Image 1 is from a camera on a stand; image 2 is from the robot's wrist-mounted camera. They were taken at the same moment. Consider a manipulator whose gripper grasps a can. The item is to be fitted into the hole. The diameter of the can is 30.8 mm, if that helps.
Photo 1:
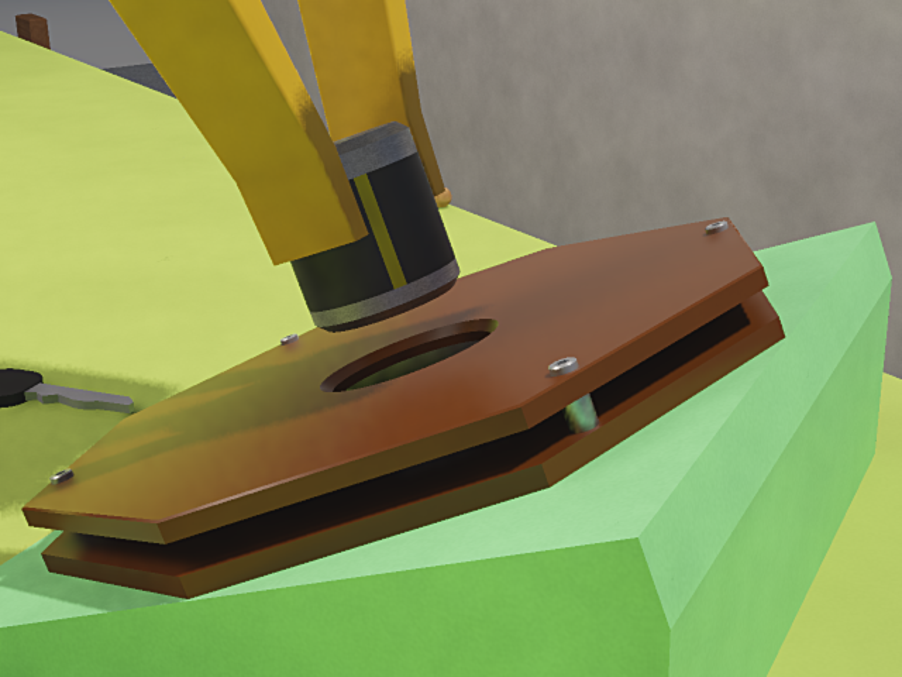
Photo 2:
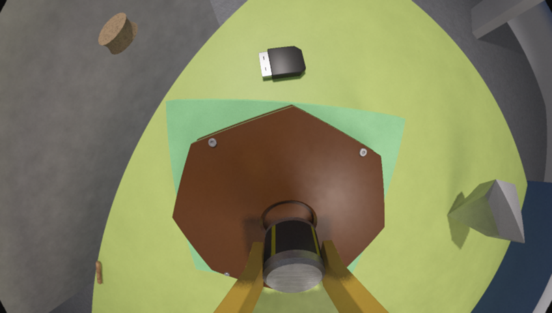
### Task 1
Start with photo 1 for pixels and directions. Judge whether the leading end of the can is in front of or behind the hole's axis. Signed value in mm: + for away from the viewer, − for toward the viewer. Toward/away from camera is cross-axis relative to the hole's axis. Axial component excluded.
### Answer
-0.6
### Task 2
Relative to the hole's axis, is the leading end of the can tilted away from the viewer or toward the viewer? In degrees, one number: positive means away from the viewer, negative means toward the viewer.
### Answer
0
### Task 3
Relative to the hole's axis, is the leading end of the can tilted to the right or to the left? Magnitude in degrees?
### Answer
0 degrees
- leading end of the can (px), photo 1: [390, 306]
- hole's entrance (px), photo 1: [408, 354]
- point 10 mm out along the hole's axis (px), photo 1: [391, 307]
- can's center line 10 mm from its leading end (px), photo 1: [373, 259]
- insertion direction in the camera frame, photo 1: [0.34, 0.92, 0.18]
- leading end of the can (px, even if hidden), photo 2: [290, 234]
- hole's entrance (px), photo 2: [288, 224]
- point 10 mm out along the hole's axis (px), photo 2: [289, 234]
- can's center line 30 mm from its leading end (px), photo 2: [293, 273]
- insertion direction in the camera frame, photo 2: [0.00, -0.34, 0.94]
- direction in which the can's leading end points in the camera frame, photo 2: [0.00, -0.34, 0.94]
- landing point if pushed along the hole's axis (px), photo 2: [289, 223]
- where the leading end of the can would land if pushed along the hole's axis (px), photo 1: [408, 355]
